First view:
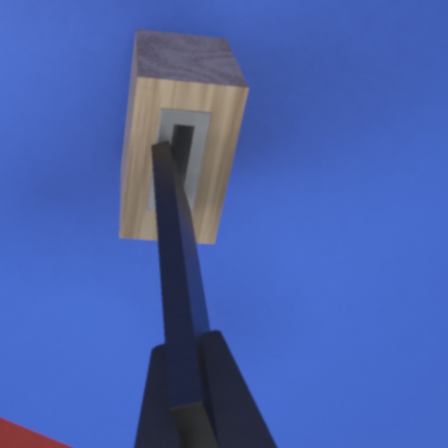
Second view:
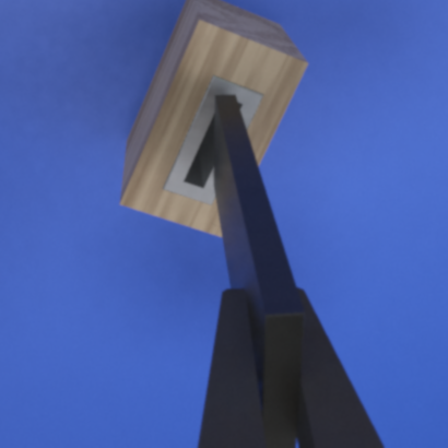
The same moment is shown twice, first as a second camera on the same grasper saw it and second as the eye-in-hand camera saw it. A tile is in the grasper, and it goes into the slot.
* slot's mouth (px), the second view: (212, 143)
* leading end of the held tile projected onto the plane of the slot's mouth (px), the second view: (223, 135)
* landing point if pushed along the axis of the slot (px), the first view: (170, 172)
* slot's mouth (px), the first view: (178, 164)
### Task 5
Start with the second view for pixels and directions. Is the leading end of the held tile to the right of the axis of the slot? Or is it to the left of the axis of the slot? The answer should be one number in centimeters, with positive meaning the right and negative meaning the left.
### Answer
0.35
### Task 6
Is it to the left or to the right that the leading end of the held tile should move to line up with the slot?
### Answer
left
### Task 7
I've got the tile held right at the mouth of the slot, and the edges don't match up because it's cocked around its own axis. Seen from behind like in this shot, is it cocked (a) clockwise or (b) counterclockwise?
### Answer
b
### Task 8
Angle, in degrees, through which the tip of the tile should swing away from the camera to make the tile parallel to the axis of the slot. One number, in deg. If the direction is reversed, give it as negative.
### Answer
0
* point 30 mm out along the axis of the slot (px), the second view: (222, 193)
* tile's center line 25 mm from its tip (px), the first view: (177, 225)
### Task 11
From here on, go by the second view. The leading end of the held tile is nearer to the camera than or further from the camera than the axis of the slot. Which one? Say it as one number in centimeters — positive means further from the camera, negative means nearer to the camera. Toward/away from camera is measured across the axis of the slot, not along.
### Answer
-0.18
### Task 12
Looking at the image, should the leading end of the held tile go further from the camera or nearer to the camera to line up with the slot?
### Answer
further
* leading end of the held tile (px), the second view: (224, 140)
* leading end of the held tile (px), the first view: (171, 178)
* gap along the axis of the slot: 0.37 cm
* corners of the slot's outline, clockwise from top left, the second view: (222, 96), (243, 104), (203, 188), (183, 181)
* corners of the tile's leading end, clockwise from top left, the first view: (150, 144), (169, 139), (191, 210), (174, 215)
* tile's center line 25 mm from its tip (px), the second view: (233, 181)
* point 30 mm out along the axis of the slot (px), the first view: (185, 219)
